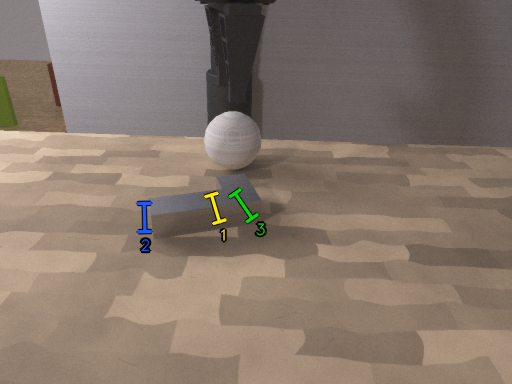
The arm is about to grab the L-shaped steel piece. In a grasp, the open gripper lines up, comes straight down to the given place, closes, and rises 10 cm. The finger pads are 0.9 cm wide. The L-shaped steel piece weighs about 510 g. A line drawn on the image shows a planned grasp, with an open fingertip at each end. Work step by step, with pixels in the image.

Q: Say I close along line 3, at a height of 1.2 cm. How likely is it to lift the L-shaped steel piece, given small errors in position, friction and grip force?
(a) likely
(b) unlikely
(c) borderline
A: Open fingertips: [235, 193] and [252, 218]
Way in: a finger hits the L-shaped steel piece at [227, 181].
Answer: b
